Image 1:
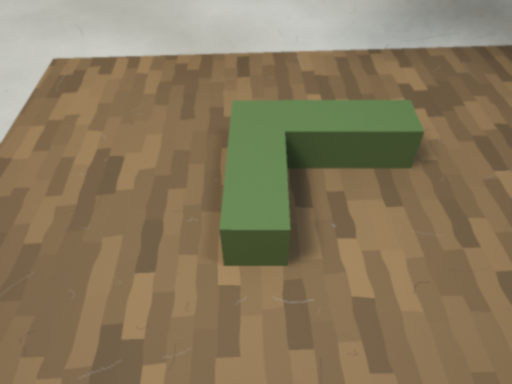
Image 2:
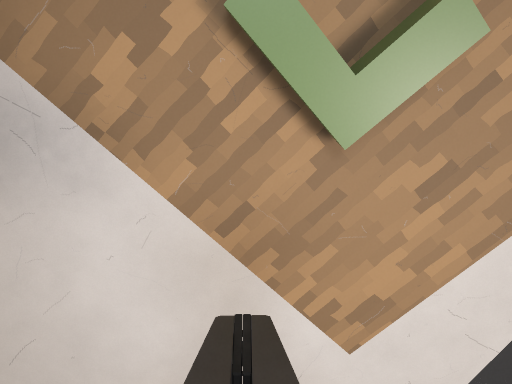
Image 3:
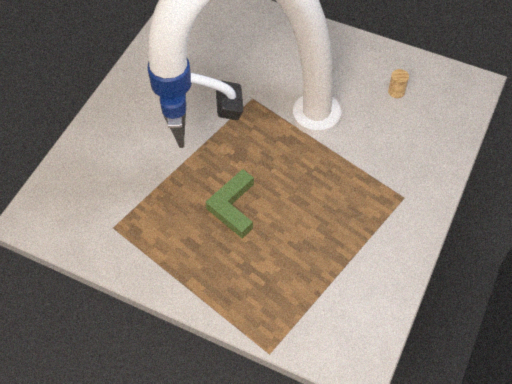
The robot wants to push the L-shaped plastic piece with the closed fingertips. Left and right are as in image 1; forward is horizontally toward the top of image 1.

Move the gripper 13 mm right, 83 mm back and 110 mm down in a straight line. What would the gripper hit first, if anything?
The L-shaped plastic piece
